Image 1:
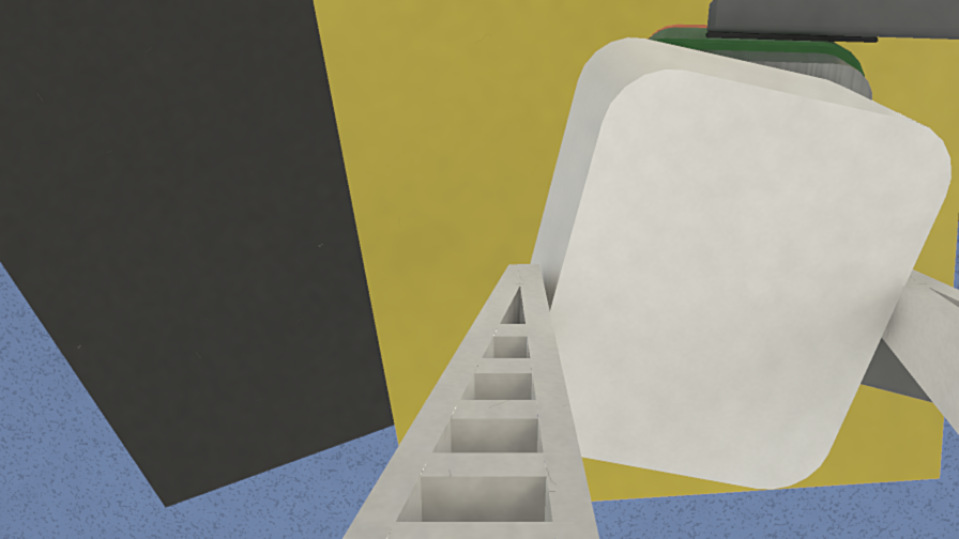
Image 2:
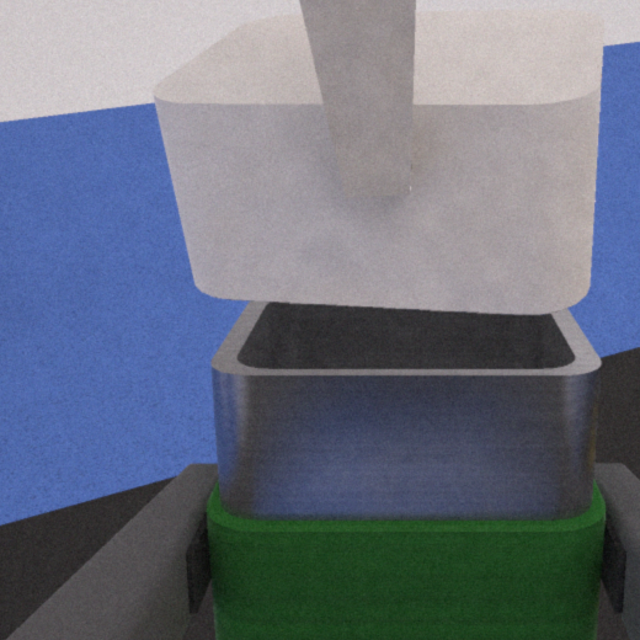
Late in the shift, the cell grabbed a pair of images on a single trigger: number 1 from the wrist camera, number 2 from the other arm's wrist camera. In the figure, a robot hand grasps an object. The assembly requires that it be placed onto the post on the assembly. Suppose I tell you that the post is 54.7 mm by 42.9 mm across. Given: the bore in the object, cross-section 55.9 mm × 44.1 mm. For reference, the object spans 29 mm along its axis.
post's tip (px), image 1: (728, 212)
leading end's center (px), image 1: (679, 229)
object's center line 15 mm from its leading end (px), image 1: (700, 263)
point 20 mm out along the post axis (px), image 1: (728, 244)
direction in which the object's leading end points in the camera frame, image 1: [0.00, -0.39, 0.92]
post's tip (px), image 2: (406, 328)
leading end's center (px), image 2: (405, 232)
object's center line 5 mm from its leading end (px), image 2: (403, 204)
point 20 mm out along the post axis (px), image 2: (406, 201)
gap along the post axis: 13.6 mm
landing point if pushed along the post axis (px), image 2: (405, 313)
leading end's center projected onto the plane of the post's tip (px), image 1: (682, 209)
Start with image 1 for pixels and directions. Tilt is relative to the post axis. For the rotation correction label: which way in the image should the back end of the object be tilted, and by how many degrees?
Left, 15°
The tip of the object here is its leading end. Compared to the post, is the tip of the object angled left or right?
Left.
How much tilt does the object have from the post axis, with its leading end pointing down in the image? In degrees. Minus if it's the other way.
-4
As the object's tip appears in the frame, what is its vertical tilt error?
Tip tilted up
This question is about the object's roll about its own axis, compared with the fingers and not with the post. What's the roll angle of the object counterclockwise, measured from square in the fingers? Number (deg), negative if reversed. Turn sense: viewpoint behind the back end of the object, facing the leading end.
-12
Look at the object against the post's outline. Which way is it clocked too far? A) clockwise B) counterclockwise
A
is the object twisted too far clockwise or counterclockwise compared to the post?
clockwise
